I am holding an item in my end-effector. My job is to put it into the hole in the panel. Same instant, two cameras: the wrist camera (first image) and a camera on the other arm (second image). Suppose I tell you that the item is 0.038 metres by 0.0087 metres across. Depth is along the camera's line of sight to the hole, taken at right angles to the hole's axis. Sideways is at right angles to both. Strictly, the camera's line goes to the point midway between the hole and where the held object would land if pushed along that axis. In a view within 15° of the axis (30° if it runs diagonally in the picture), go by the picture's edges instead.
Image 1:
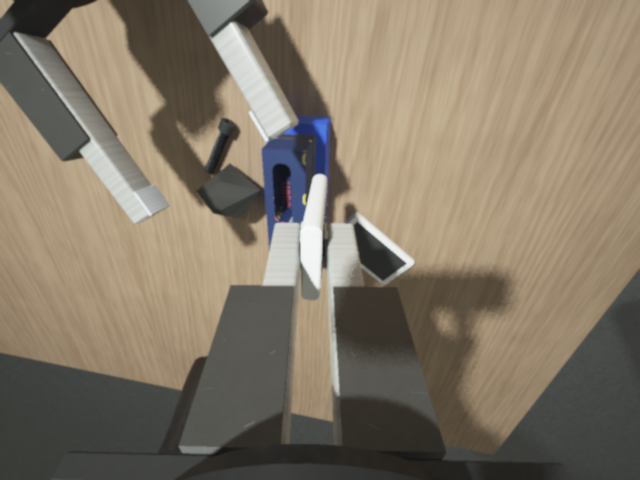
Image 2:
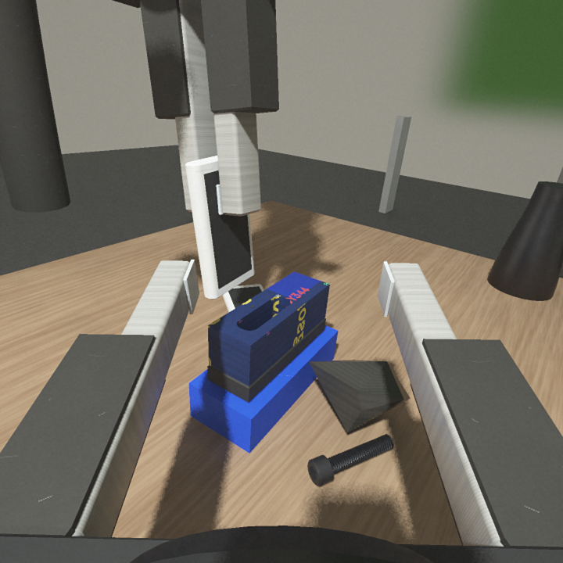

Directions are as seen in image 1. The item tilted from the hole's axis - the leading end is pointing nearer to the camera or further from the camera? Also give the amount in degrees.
5° further

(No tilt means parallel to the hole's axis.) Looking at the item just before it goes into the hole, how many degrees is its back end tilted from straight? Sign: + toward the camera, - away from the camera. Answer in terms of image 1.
+5°

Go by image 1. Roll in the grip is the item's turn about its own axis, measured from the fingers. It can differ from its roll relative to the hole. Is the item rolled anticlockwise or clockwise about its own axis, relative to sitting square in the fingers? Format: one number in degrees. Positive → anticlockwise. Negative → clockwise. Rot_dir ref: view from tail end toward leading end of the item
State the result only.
-1

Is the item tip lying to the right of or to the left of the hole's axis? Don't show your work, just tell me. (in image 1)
Right

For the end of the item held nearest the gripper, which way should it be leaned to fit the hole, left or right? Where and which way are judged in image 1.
left

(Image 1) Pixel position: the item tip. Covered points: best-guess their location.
(319, 204)

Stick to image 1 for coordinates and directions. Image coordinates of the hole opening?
(282, 194)

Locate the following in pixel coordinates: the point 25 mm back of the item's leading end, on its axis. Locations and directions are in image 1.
(316, 221)

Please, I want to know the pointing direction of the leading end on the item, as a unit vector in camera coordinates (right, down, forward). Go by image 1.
[0.08, -0.48, 0.87]

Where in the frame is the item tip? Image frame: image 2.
(231, 285)

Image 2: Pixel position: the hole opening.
(265, 312)

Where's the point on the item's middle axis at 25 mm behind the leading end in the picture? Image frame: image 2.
(226, 244)

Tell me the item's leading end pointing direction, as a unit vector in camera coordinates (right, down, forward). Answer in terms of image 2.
[0.04, 0.89, 0.45]

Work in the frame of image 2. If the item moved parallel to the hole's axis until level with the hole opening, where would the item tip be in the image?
(230, 296)

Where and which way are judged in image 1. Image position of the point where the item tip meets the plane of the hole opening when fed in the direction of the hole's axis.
(321, 198)
